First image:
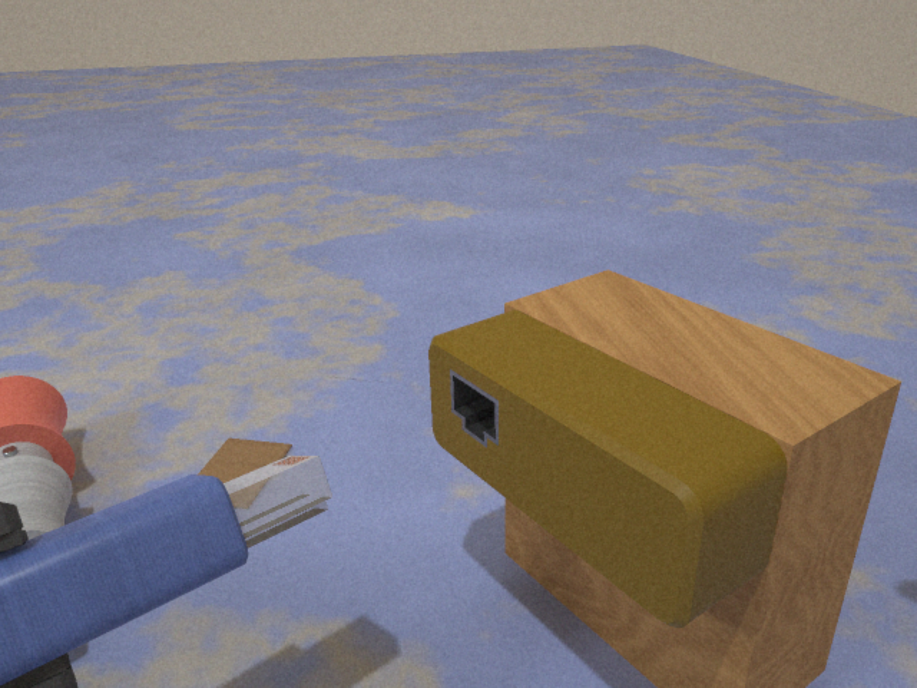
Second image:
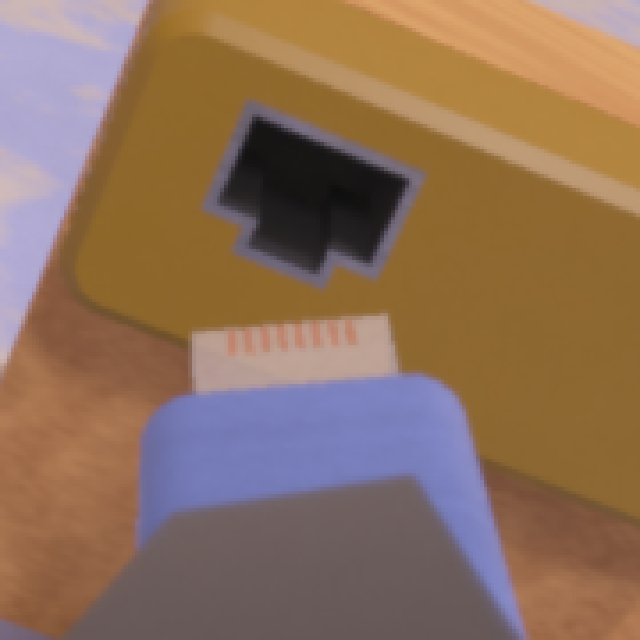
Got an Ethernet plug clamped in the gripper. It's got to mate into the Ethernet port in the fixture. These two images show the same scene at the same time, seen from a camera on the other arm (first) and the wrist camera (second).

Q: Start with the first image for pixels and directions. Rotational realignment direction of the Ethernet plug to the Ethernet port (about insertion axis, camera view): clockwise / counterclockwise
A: clockwise

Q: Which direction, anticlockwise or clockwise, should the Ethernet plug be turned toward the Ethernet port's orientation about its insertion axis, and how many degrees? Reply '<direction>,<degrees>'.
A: clockwise,27

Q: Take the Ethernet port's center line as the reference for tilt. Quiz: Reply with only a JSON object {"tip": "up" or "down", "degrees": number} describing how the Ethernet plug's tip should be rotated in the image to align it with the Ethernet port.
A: {"tip": "down", "degrees": 2}

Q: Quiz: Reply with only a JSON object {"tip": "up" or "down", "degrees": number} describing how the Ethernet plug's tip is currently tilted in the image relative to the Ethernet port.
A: {"tip": "up", "degrees": 2}

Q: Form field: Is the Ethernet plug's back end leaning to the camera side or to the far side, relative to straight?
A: The back end leans 4° to the camera side.

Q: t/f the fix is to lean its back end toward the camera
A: false

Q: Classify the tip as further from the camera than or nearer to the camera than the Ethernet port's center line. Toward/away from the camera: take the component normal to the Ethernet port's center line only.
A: further

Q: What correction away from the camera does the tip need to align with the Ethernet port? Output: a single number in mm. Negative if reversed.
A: -0.8

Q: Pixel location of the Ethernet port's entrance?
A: [473, 406]

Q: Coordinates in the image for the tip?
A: [311, 475]

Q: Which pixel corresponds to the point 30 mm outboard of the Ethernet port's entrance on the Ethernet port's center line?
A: [319, 468]

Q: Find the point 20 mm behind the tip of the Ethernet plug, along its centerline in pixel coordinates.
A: [186, 531]

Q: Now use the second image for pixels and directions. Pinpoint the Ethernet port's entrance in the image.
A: [313, 191]

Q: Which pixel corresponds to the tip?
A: [293, 372]

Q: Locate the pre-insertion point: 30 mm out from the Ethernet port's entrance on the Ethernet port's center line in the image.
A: [304, 354]

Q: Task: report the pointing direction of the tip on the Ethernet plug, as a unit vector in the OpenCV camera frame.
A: [-0.04, -0.47, 0.88]

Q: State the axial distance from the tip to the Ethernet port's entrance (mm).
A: 31.2

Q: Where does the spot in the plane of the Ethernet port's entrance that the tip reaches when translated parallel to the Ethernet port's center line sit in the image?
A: [304, 199]

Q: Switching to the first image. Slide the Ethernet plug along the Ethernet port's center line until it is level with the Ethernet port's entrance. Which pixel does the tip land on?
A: [472, 409]

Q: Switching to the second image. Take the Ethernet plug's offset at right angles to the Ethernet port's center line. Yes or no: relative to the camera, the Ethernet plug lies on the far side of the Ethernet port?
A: Yes

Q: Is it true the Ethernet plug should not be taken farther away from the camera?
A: Yes

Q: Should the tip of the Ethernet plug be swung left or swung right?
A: It should be swung right.

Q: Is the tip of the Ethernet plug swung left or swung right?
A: It's swung left.
